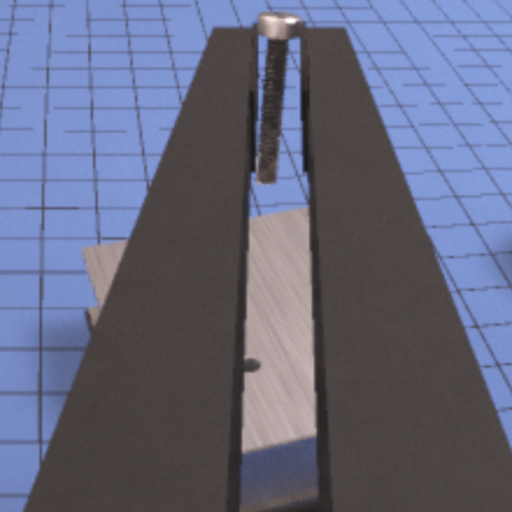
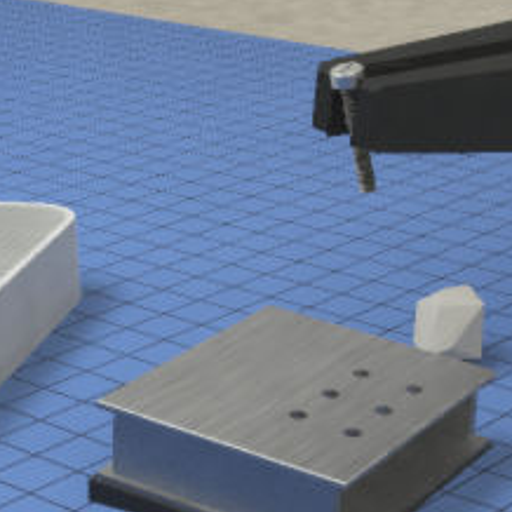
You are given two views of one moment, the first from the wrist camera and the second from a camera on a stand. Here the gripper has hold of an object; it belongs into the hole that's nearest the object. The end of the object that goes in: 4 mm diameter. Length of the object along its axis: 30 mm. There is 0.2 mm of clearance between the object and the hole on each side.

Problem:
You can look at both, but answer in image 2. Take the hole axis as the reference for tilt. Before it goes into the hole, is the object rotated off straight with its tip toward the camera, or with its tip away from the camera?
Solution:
It's rotated with its tip away from the camera.
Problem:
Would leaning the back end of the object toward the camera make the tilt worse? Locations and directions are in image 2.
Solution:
Yes
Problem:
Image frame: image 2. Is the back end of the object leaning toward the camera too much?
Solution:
Yes
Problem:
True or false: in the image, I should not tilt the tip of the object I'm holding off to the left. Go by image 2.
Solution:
False
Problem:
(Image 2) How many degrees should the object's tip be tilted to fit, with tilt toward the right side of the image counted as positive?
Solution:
-14°
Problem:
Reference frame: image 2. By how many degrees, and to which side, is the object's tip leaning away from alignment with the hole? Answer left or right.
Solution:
14 degrees, right
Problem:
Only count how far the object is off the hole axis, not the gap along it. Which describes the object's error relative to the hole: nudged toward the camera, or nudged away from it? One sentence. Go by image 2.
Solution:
It's nudged away from the camera.
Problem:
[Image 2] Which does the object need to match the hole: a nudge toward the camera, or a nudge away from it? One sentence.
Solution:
It needs a nudge toward the camera.
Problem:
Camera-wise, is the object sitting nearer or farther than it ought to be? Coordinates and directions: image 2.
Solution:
farther
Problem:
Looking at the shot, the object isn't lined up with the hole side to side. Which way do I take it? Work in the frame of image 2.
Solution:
Right
